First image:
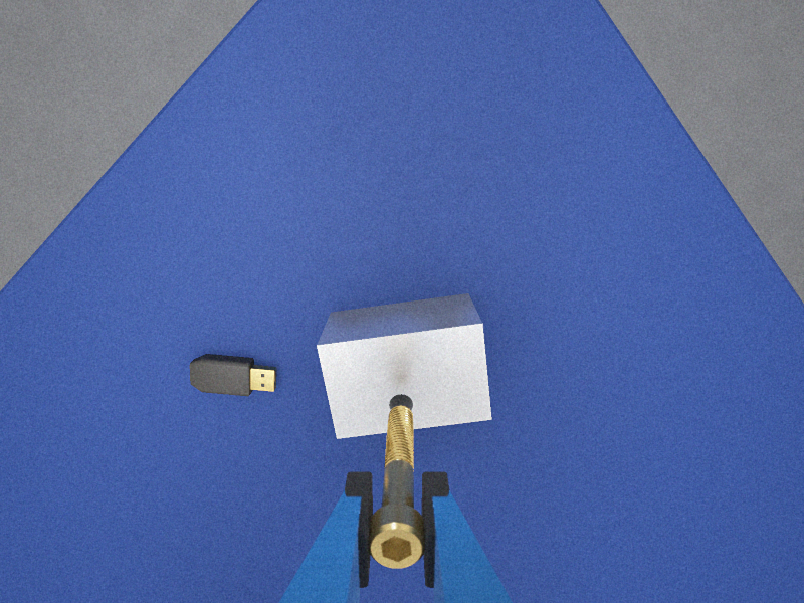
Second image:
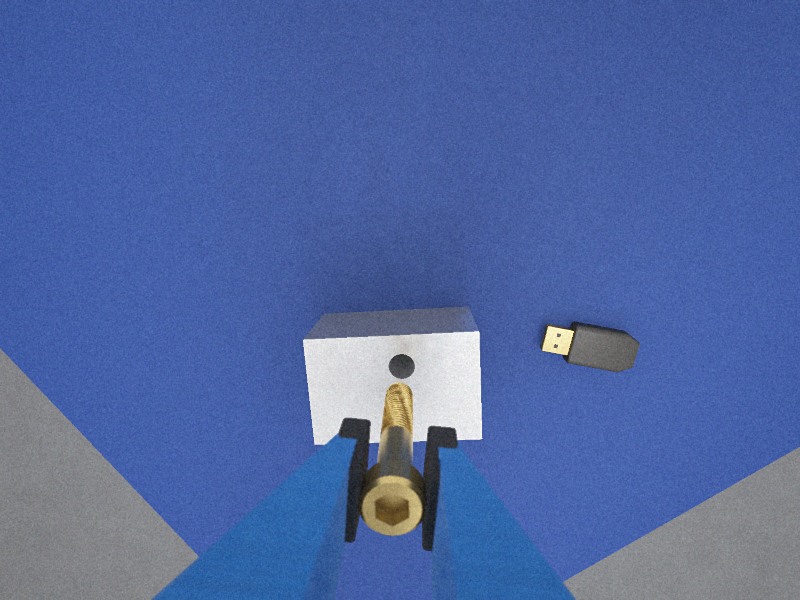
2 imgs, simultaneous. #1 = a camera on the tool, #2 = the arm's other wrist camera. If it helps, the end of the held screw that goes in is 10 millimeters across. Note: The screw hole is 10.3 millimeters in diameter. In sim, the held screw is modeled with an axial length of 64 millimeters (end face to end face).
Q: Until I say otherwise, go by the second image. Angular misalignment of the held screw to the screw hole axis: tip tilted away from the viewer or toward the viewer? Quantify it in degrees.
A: 1° away

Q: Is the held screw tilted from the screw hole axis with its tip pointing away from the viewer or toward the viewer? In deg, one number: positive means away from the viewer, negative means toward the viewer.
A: 1

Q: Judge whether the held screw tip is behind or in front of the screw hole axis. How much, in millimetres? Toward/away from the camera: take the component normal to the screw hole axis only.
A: 4.5 mm behind

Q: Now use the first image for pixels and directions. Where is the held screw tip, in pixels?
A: (400, 416)

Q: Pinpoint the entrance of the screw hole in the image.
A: (401, 404)

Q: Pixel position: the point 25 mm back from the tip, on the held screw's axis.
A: (399, 456)

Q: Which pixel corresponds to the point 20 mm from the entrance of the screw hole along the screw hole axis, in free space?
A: (401, 431)

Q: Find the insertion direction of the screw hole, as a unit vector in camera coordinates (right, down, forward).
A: [0.00, -0.31, 0.95]

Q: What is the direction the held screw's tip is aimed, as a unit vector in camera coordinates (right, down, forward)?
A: [0.02, -0.32, 0.95]

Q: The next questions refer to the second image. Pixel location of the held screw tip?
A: (399, 394)

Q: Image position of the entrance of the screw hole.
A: (401, 366)

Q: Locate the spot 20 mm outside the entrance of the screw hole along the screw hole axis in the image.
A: (399, 387)

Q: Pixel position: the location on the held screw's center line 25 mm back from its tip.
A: (397, 427)

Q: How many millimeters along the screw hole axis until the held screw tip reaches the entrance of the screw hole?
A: 16.1 mm

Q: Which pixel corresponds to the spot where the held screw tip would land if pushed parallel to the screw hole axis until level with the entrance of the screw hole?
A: (401, 377)

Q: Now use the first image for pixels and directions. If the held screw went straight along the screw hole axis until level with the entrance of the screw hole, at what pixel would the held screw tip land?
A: (400, 395)
